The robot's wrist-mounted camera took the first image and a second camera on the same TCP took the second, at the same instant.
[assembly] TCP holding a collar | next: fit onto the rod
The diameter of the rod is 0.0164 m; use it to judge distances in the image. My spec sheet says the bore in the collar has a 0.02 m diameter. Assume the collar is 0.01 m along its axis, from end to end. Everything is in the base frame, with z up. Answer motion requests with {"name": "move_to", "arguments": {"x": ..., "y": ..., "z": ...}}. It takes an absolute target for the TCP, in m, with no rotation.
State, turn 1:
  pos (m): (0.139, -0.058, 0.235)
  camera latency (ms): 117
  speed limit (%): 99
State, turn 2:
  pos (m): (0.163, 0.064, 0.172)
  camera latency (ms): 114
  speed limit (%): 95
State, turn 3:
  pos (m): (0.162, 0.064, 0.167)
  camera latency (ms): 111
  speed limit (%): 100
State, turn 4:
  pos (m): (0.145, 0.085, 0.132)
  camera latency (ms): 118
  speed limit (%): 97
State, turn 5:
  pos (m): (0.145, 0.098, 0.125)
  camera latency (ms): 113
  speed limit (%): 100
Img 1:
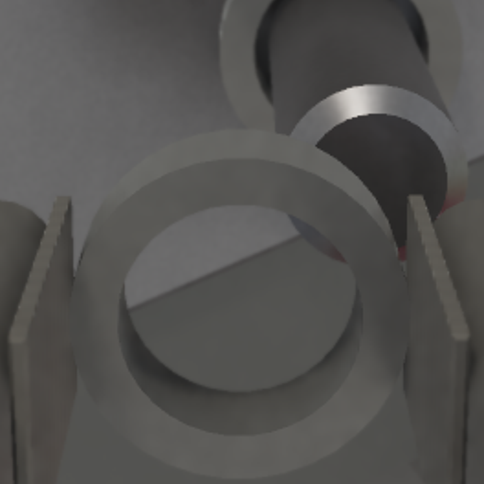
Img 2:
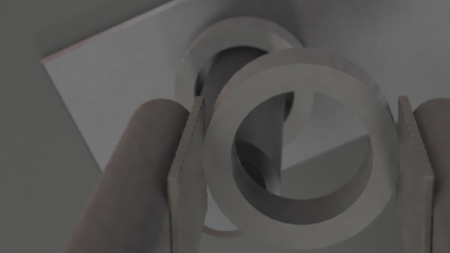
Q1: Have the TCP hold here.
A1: {"name": "move_to", "arguments": {"x": 0.145, "y": 0.098, "z": 0.125}}

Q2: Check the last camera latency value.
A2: 113 ms

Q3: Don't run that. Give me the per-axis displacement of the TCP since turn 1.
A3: (0.006, 0.156, -0.110)
